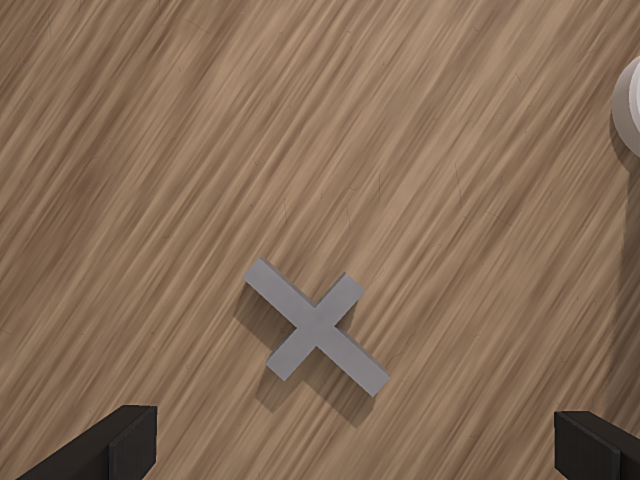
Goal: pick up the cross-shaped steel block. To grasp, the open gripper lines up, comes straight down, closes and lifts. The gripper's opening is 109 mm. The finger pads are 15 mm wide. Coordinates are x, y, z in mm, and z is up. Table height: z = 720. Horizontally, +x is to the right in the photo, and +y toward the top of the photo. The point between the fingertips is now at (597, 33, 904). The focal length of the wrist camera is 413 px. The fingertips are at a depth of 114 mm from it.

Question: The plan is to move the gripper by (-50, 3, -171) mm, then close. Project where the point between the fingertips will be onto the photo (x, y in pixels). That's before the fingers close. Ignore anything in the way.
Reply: (261, 322)

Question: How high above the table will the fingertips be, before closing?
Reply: 14 mm

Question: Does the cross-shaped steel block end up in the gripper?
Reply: No.

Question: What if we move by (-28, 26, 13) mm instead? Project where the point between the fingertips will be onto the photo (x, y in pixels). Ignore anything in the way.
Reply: (247, 354)

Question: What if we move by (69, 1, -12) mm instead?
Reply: (578, 416)
